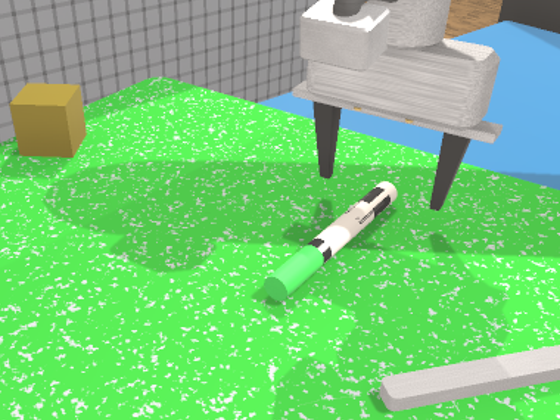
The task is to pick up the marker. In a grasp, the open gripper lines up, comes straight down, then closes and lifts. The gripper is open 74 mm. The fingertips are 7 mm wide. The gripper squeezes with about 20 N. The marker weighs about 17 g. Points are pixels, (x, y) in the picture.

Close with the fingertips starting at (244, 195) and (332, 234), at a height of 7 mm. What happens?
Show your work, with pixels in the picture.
Way in: a finger hits the marker at (340, 222).
Answer: A finger hits the marker on the way in.
